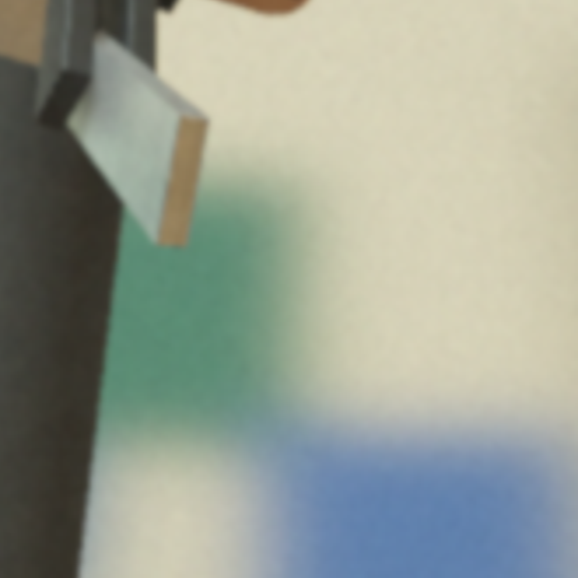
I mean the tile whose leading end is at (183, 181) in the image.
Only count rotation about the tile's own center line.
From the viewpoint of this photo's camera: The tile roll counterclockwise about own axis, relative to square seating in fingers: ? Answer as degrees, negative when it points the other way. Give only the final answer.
8

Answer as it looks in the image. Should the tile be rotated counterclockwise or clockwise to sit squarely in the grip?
clockwise
